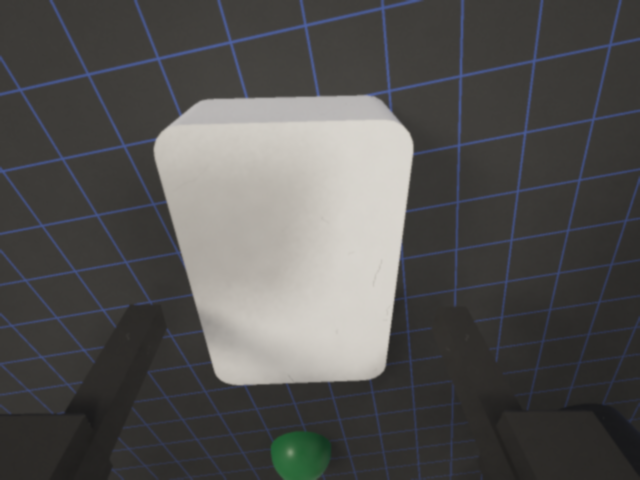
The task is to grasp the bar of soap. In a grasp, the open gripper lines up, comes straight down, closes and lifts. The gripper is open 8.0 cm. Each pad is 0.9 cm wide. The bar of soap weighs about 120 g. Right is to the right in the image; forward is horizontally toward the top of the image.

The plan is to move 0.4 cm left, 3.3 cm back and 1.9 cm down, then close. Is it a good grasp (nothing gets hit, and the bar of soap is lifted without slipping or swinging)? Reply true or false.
true

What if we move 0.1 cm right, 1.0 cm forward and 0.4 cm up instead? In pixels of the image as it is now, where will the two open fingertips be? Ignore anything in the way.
(156, 295) and (447, 298)

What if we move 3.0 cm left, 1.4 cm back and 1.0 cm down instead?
(94, 324) and (330, 325)

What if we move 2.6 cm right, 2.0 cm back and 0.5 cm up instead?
(259, 367) and (505, 367)

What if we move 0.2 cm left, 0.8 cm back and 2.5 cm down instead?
(187, 278) and (403, 281)

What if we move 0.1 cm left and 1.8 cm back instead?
(175, 352) and (419, 352)
